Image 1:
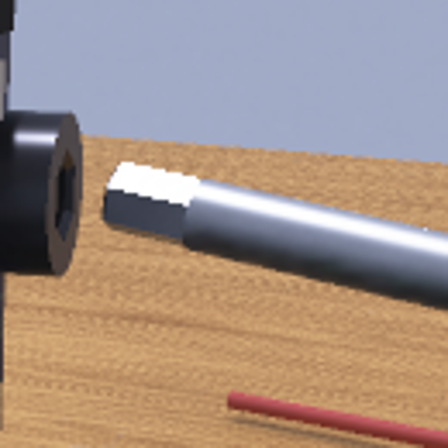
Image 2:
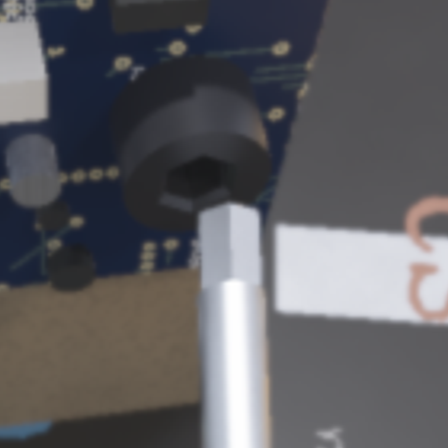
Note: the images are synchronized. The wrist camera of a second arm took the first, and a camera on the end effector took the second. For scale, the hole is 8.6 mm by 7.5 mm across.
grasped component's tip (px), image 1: [112, 195]
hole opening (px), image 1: [65, 195]
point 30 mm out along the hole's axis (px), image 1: [333, 208]
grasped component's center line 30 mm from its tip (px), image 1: [368, 254]
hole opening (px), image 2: [197, 184]
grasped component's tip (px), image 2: [228, 216]
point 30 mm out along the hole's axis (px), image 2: [247, 406]
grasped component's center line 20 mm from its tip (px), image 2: [233, 376]
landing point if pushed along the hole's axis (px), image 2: [220, 182]
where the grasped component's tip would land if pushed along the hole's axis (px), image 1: [71, 193]
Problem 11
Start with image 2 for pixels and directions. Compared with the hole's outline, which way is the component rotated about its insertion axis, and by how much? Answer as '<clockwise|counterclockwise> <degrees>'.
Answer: counterclockwise 7
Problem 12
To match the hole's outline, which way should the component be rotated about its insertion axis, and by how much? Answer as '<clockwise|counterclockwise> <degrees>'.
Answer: clockwise 7
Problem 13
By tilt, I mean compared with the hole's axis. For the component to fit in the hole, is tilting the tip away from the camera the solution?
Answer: Yes
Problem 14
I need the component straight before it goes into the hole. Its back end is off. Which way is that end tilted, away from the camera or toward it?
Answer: Away from the camera.
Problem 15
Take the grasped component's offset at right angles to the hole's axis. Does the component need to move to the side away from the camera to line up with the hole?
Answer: No
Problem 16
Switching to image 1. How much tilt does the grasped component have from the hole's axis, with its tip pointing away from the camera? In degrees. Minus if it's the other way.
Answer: 7
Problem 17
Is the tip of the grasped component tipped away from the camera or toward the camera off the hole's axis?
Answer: away
